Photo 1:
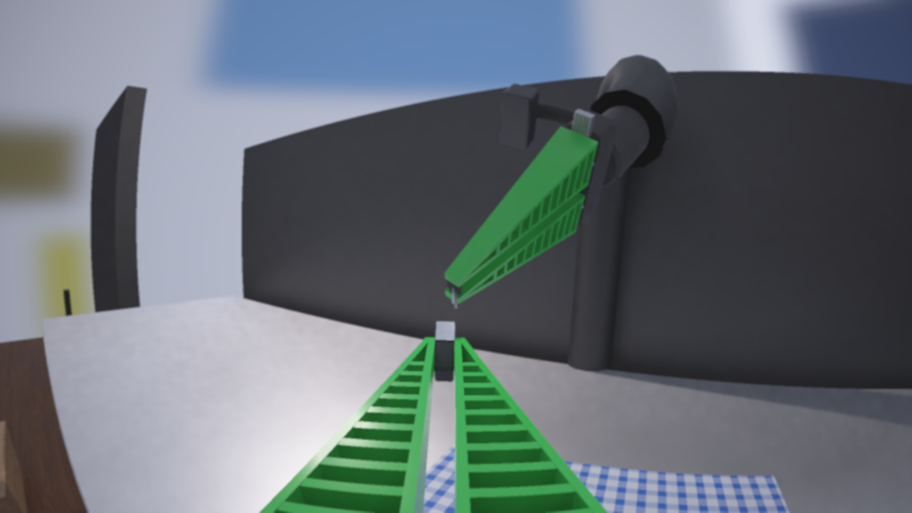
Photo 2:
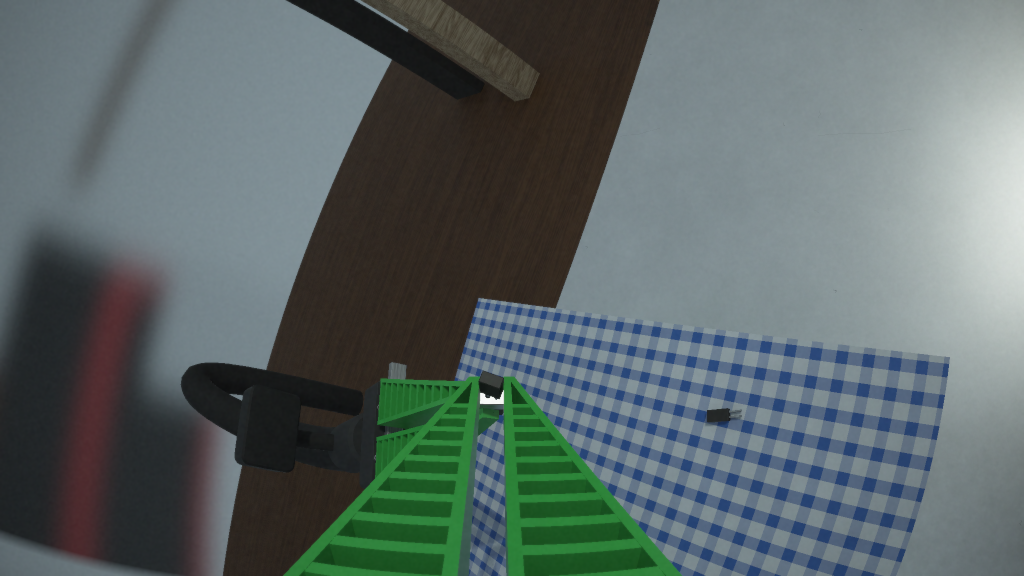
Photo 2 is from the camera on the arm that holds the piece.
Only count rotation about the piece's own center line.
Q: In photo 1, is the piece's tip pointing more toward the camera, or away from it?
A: Toward
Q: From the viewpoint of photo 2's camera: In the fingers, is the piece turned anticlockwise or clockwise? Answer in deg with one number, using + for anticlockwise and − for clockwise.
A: -20
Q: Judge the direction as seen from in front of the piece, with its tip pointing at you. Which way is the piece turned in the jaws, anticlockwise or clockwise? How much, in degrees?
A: 20° anticlockwise
